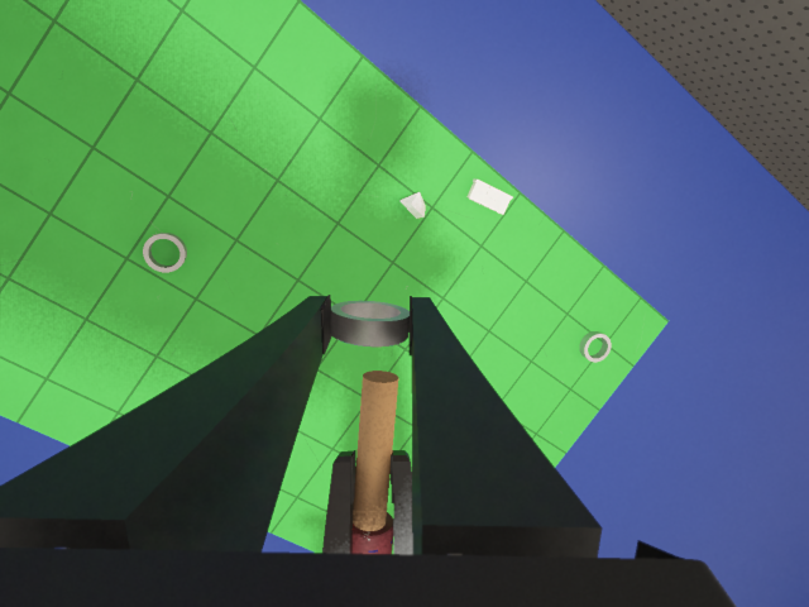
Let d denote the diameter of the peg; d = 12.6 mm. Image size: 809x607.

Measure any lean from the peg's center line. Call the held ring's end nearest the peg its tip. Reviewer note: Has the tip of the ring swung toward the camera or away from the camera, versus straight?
The tip has swung 2.6° away from the camera.
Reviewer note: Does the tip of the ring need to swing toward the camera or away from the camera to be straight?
The tip needs to swing 2.6° toward the camera.
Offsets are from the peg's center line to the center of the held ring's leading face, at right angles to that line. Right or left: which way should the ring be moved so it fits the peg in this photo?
right
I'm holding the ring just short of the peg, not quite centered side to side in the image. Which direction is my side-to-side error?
Leftward.
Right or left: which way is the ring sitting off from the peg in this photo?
left
